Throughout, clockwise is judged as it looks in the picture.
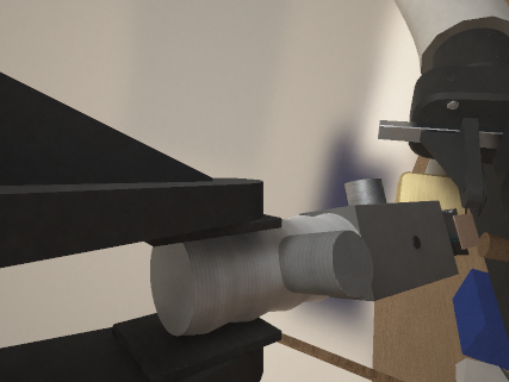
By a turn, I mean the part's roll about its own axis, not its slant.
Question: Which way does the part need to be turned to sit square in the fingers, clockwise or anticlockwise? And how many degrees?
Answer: clockwise, 15°
